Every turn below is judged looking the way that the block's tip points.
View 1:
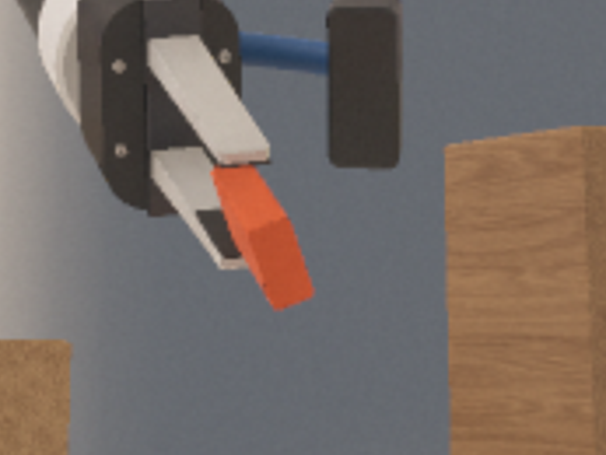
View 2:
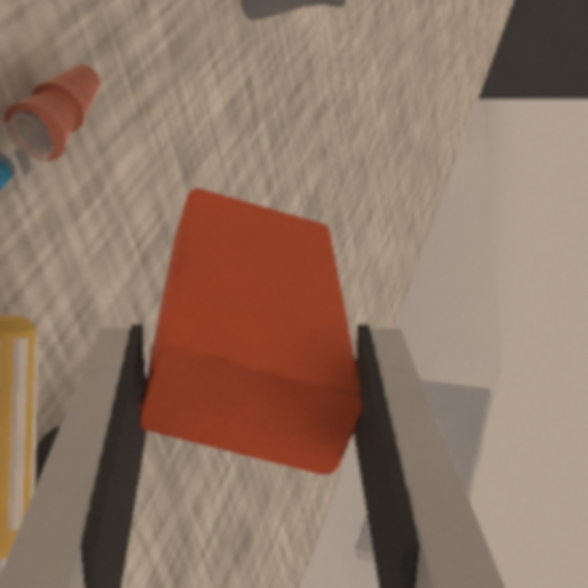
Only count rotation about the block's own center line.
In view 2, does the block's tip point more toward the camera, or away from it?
Away

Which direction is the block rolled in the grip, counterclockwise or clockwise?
Clockwise
